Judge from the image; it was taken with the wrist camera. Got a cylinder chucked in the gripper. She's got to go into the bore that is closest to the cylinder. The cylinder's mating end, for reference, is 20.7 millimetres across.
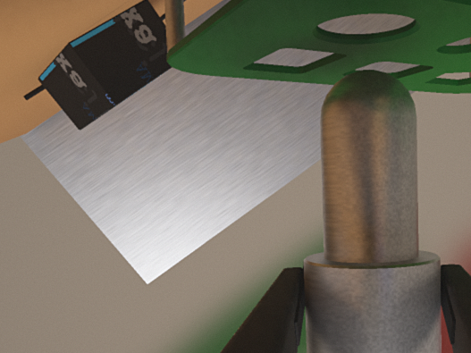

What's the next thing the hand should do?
It's lined up and straight, so push it straight in.
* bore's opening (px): (365, 30)
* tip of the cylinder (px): (366, 71)
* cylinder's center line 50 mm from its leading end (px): (372, 301)
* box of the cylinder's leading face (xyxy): [357, 69, 376, 73]
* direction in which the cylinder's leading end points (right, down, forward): [-0.03, -0.99, -0.10]
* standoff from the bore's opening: 8.5 mm
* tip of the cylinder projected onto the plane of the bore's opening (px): (365, 30)
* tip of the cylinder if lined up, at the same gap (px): (366, 71)
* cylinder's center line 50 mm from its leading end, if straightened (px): (372, 301)
